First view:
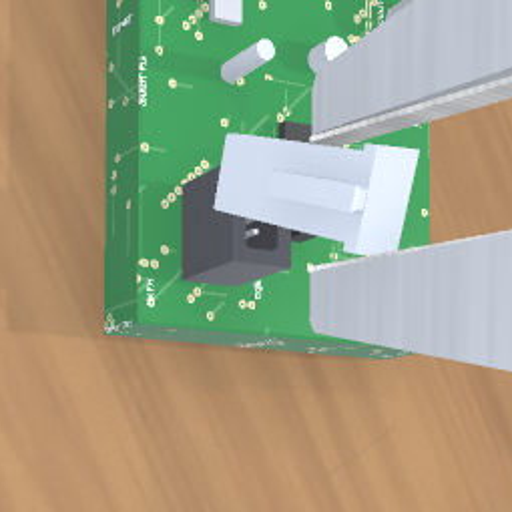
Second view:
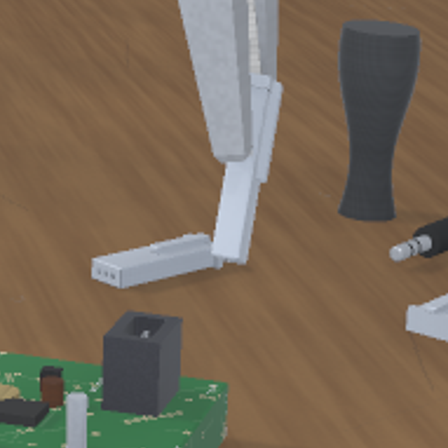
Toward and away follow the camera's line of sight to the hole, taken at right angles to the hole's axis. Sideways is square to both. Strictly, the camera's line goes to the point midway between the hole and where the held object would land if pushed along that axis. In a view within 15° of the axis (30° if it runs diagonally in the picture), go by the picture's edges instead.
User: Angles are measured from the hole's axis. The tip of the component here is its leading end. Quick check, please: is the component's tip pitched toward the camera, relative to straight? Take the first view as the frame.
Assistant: No
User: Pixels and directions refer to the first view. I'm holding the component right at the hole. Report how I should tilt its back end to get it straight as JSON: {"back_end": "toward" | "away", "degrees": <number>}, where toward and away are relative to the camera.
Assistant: {"back_end": "away", "degrees": 12.2}
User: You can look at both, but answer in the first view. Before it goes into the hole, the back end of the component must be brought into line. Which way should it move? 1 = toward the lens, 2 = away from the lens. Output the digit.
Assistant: 2
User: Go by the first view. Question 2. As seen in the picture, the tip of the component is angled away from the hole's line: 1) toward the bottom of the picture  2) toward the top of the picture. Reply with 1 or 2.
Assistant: 2
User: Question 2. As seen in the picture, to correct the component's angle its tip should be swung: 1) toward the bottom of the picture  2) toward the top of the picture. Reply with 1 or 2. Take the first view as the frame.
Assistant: 1
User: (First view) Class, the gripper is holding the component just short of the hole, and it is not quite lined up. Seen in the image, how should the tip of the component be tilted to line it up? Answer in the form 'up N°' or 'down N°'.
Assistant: down 18.3°
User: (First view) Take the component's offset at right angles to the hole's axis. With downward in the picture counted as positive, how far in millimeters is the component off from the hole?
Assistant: -6.1 mm
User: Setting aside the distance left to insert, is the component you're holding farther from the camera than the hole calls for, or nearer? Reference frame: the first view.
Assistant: Nearer
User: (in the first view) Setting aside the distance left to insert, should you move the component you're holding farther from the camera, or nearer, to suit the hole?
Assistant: Farther
